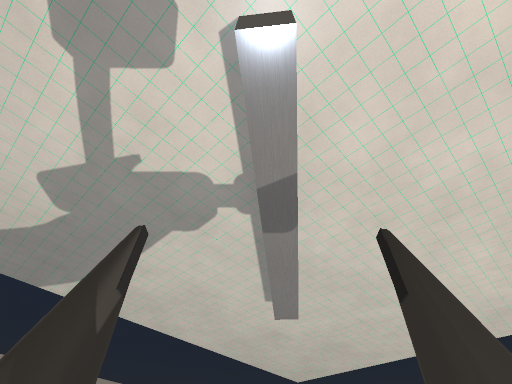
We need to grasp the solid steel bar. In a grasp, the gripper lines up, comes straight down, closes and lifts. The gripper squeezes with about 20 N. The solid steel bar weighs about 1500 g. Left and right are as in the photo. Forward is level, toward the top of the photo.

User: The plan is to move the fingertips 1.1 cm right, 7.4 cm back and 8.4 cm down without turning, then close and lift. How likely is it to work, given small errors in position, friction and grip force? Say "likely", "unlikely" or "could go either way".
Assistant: could go either way
